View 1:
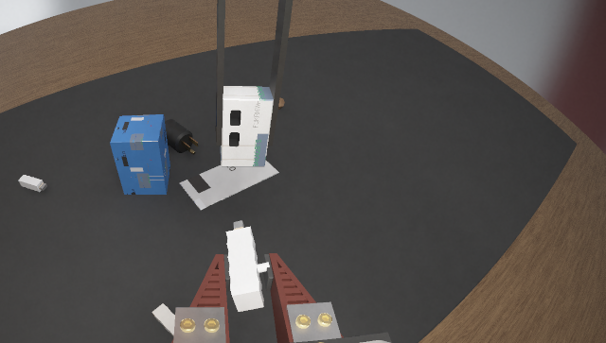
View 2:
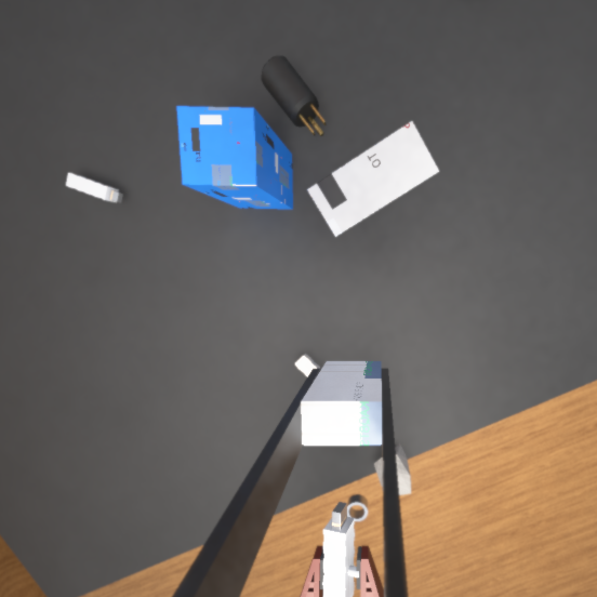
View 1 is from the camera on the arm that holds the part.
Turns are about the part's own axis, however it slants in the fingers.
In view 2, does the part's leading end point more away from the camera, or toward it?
Toward

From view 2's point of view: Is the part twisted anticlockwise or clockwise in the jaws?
Clockwise

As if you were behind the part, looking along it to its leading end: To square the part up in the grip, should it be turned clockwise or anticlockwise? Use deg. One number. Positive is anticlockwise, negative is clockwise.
-16
